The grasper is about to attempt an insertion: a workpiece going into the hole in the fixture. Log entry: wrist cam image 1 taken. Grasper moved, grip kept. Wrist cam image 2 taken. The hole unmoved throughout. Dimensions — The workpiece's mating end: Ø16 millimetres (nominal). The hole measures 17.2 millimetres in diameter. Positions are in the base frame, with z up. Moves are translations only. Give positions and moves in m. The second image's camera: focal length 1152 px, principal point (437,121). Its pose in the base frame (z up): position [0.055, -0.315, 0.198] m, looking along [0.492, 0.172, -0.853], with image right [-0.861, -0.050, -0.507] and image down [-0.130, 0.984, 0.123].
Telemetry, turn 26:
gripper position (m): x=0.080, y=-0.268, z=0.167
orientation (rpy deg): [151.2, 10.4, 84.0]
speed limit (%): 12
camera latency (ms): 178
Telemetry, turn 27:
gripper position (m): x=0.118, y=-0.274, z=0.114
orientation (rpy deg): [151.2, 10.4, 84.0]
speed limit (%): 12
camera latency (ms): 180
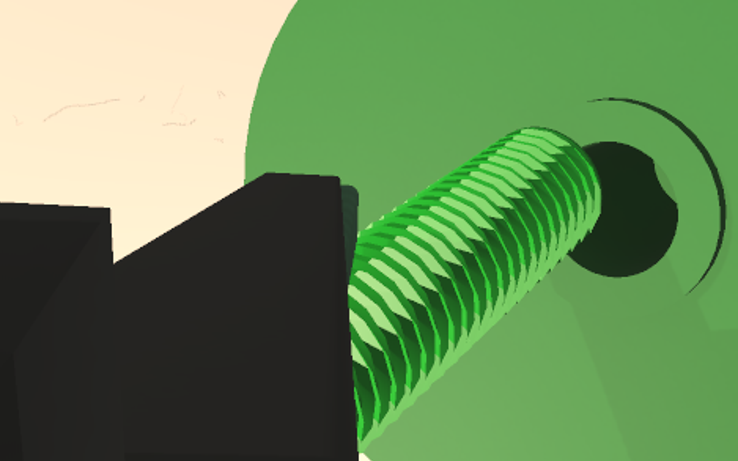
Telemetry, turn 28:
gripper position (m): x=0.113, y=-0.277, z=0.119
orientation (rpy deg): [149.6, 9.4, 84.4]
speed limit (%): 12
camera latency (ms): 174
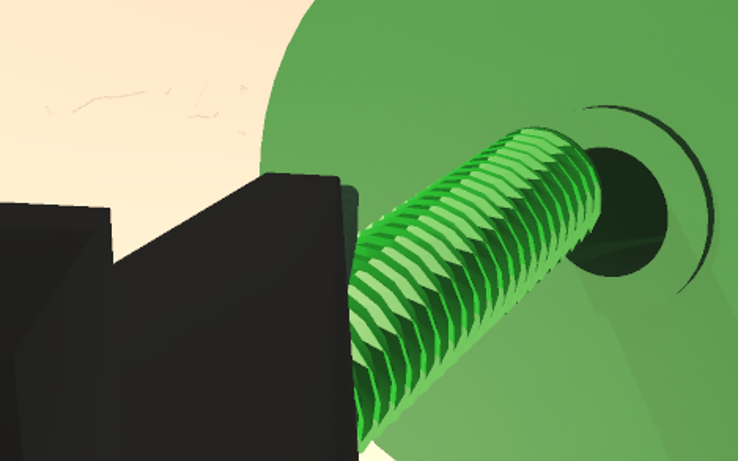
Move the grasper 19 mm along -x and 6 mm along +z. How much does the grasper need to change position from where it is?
x=-0.019, y=0.000, z=0.006

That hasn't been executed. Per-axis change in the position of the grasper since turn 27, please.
x=-0.005, y=-0.003, z=0.005

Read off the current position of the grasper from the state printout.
x=0.113, y=-0.277, z=0.119
